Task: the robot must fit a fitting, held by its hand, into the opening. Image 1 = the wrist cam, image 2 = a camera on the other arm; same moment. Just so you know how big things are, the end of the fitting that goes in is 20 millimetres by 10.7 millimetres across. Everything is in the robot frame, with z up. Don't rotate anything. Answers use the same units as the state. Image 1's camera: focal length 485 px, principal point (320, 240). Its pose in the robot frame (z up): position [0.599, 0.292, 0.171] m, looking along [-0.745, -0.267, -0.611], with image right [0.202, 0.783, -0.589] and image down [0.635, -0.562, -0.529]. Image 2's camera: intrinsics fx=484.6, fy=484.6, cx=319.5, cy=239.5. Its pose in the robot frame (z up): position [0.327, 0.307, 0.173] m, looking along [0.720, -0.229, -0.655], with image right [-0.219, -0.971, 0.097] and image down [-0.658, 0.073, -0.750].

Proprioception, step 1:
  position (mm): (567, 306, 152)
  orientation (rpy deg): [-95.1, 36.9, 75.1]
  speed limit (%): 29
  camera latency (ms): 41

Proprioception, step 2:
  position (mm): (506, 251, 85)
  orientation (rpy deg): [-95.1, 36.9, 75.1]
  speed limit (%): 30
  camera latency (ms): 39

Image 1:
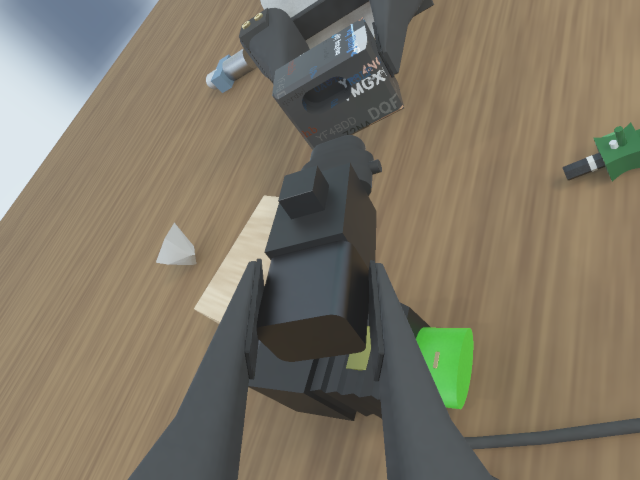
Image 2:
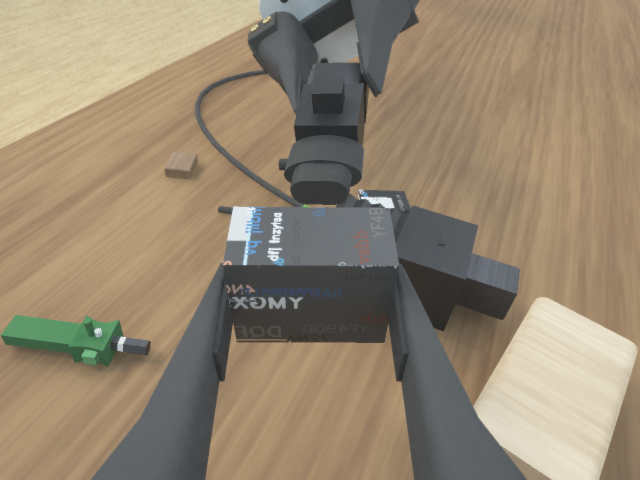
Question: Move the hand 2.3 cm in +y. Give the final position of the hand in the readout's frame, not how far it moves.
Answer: (506, 274, 85)

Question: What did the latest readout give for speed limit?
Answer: 30%

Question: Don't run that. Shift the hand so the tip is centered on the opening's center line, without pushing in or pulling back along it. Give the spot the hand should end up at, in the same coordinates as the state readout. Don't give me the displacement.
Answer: (506, 252, 92)
